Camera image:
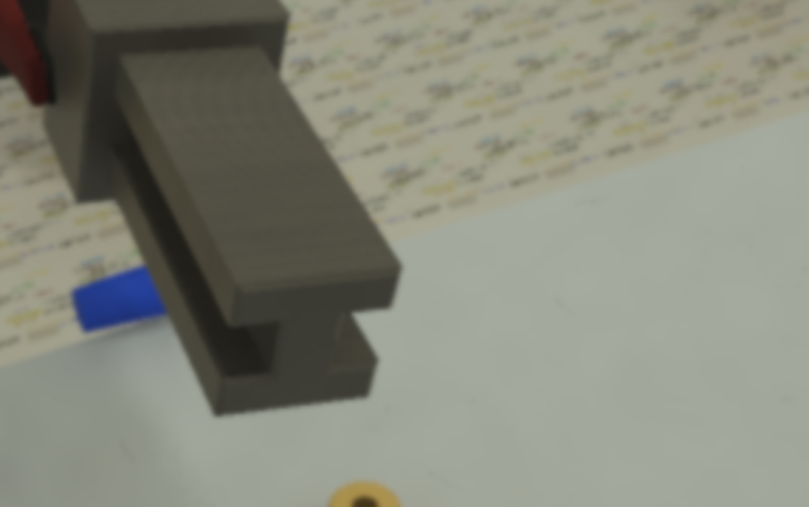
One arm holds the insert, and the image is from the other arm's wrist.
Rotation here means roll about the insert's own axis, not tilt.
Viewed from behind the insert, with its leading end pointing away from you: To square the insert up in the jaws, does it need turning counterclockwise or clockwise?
clockwise
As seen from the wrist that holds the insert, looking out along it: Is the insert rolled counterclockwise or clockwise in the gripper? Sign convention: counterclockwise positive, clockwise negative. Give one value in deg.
+9.6
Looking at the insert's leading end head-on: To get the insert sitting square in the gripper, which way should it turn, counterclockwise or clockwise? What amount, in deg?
counterclockwise, 9.6°
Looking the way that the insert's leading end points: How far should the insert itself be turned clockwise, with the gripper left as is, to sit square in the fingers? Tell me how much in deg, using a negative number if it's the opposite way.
+9.6
